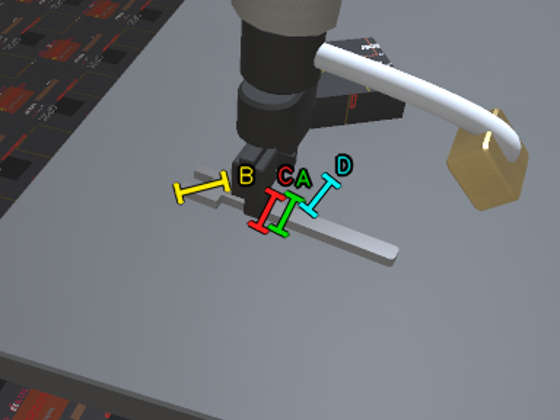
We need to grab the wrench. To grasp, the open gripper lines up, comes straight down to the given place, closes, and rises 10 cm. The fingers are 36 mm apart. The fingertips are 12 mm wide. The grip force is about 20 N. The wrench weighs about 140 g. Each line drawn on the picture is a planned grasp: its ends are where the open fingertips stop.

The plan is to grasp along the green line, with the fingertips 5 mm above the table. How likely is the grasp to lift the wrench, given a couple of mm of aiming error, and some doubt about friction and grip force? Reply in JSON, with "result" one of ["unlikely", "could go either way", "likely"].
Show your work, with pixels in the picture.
Open fingertips: (278, 230) and (294, 197)
Way in: clear.
The fingers overlap it by 3 mm from their tips.
Width at the pads: 14 mm
Once gripped, the pads press on it head-on.
Weight: about 140 g
Center of mass: (278, 213), 6 mm horizontally from the middle of where it's gripped
The pads can hold that.
Answer: {"result": "likely"}
